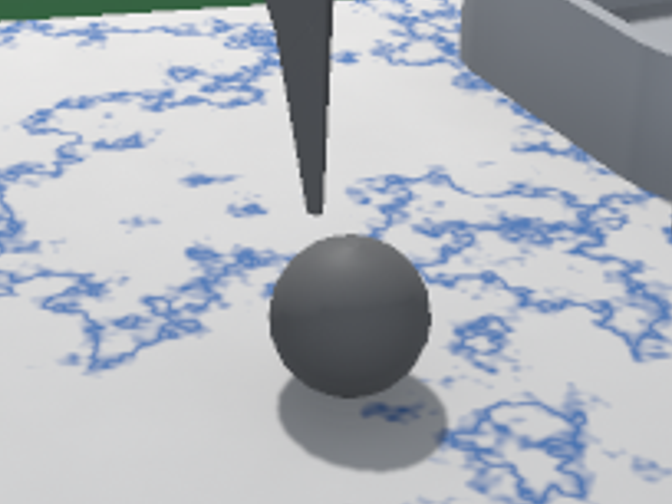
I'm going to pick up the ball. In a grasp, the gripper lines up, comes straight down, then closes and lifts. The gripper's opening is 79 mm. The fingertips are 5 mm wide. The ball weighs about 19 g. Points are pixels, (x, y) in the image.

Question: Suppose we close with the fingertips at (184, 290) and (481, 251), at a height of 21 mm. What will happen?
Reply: A finger catches its edge, and pushes it aside.
